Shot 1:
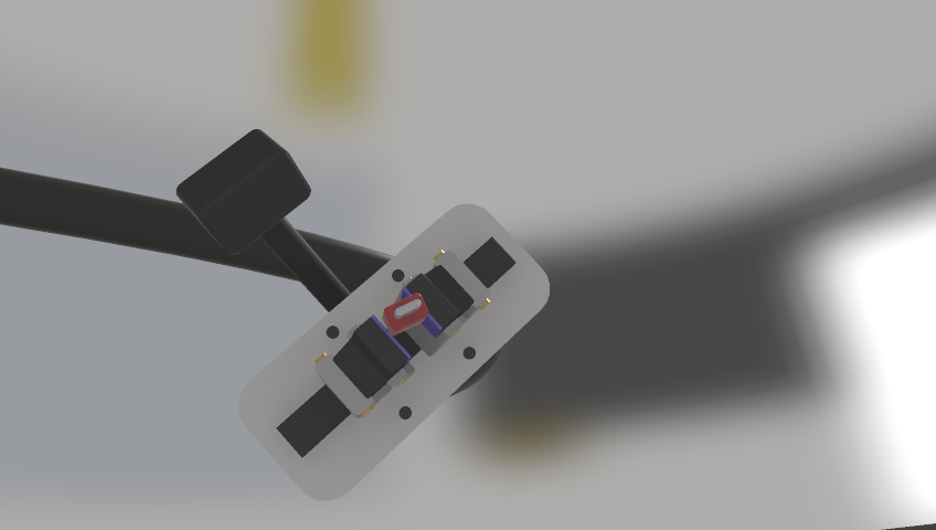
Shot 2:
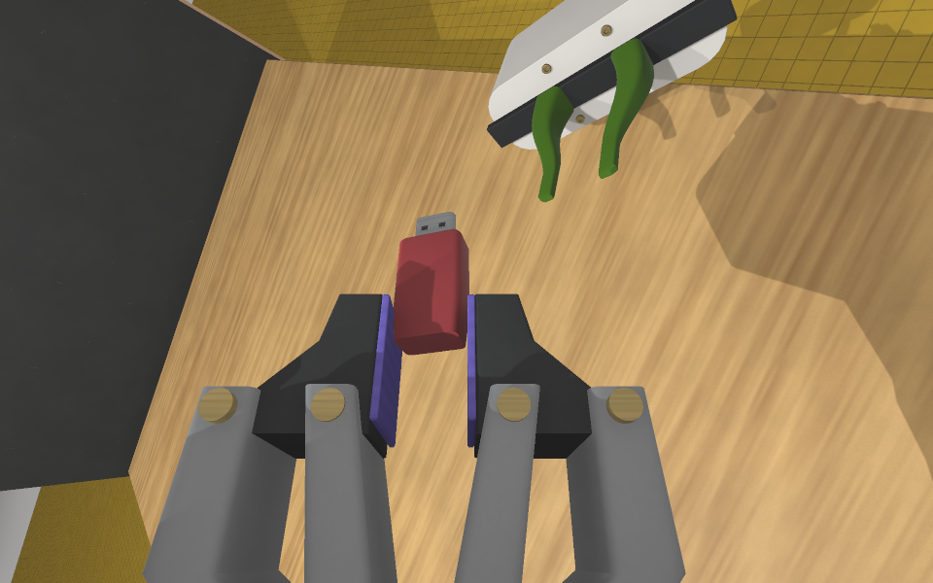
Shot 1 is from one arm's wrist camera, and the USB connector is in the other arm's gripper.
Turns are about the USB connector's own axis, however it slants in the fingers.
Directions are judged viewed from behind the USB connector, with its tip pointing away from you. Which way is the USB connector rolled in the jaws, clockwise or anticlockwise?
anticlockwise
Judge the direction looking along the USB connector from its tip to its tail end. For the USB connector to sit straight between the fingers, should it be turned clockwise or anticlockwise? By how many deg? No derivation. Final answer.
16° anticlockwise
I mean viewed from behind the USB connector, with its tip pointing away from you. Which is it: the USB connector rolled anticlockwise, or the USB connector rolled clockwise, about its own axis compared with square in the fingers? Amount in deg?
16° anticlockwise
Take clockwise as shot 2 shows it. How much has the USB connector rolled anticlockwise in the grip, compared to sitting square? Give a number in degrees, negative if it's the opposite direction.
+16
